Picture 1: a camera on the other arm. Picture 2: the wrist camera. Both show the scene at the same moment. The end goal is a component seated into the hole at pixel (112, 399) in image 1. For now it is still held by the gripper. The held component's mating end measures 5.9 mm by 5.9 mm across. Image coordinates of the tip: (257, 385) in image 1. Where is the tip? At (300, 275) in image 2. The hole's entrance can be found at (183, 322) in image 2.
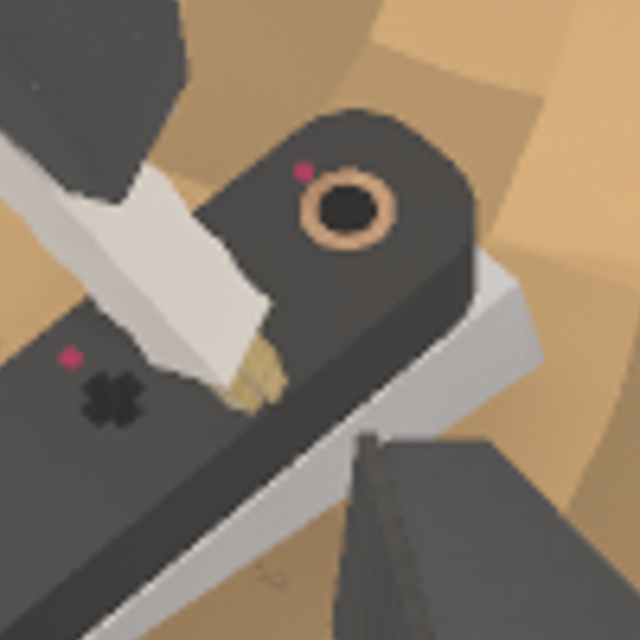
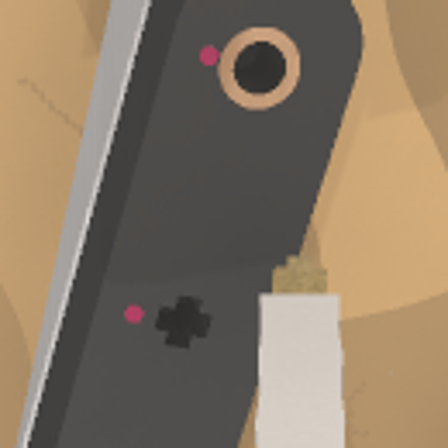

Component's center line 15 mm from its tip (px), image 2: (300, 353)
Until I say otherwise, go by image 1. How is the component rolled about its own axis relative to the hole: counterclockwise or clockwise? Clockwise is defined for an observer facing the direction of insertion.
Counterclockwise
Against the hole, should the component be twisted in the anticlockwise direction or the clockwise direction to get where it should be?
clockwise
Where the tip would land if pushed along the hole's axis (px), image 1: (260, 407)
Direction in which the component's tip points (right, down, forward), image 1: [0.50, 0.52, 0.70]
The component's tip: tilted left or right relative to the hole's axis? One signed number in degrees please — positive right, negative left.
18.9
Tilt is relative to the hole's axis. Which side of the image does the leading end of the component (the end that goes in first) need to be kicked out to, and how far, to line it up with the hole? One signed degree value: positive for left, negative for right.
18.9°
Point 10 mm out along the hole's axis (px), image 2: (203, 358)
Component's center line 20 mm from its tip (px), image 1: (168, 284)
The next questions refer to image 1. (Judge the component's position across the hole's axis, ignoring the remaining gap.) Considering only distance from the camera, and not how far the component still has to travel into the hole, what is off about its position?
It is too close to the camera
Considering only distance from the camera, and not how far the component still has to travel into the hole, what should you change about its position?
Move it farther from the camera
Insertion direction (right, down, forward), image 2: [-0.29, -0.36, 0.89]
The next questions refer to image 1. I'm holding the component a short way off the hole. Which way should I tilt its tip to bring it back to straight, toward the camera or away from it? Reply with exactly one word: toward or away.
away
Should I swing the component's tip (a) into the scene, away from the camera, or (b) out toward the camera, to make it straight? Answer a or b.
a
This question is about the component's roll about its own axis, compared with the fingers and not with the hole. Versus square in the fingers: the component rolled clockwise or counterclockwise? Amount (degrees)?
0.0°
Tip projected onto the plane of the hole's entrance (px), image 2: (290, 262)
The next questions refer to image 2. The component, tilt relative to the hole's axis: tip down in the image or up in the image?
Up
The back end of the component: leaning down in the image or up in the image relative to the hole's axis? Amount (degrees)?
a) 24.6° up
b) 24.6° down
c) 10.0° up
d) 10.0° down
d
